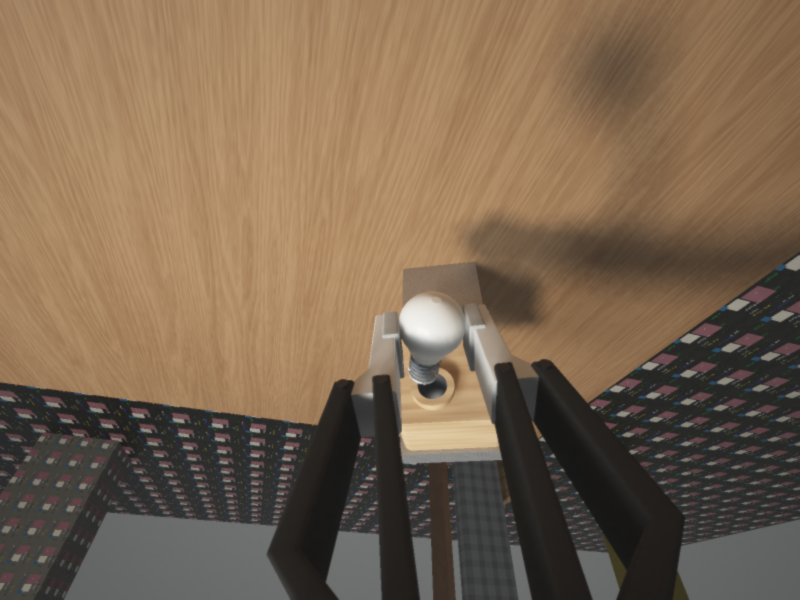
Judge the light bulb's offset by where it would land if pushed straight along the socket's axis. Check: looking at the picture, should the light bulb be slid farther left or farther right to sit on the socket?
Farther right
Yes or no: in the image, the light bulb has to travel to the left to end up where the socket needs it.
No
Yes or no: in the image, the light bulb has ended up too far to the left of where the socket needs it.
Yes
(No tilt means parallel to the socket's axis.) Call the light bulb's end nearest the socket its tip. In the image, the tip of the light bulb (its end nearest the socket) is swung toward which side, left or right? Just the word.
left
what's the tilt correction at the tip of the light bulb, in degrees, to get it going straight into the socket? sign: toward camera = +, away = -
-5°
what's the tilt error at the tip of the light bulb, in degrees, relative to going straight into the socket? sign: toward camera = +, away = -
+5°
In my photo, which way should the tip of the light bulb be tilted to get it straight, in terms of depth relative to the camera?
Away from the camera
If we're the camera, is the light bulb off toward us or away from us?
toward us
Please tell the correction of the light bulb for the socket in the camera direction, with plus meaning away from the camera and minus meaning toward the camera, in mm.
+1 mm
